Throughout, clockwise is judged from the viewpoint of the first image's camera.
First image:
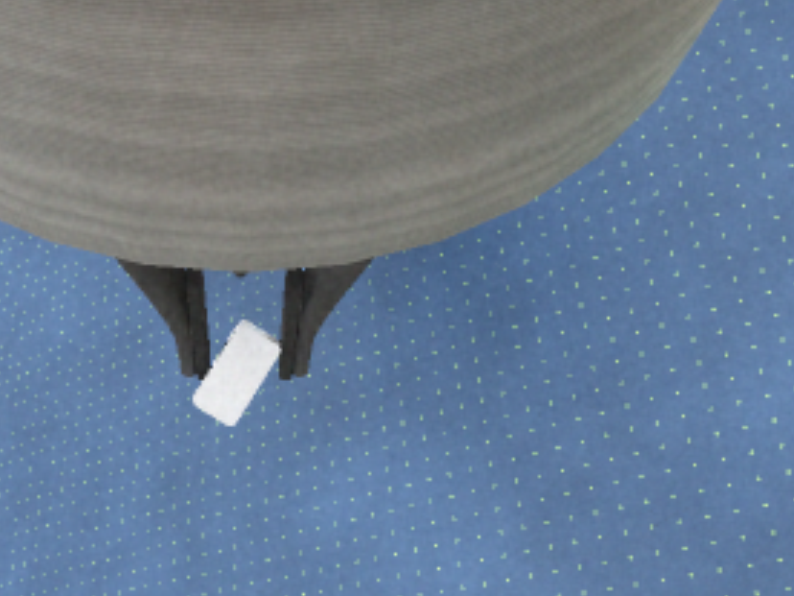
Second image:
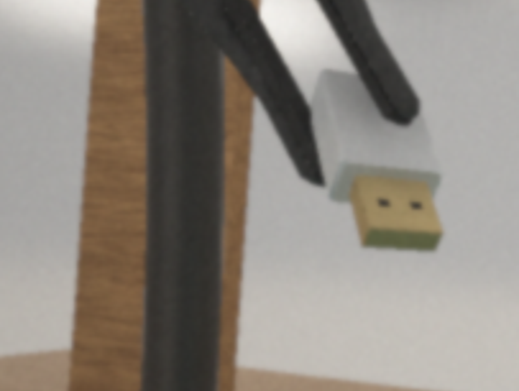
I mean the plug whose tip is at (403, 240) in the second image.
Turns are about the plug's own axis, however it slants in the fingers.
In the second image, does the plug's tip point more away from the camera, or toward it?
toward

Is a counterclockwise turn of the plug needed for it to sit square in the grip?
yes
